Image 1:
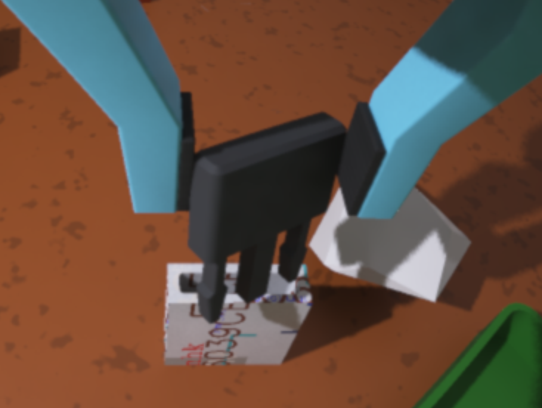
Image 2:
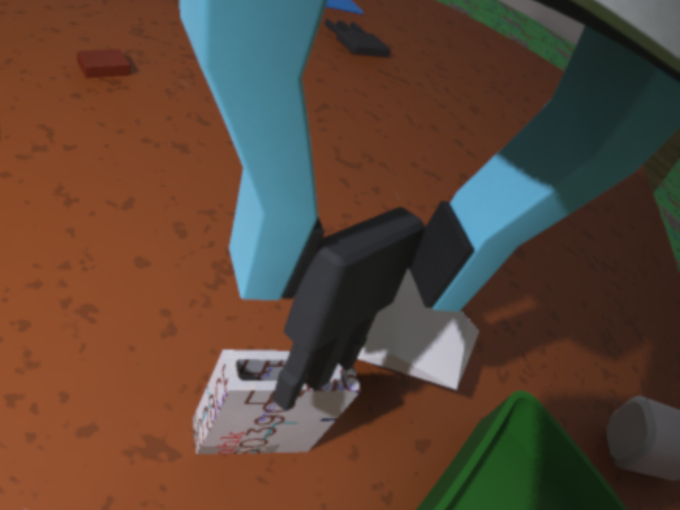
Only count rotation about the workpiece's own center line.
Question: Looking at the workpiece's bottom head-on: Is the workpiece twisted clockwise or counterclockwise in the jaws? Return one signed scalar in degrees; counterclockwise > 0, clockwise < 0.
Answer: -31.9
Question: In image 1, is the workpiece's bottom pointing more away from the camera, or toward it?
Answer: Away
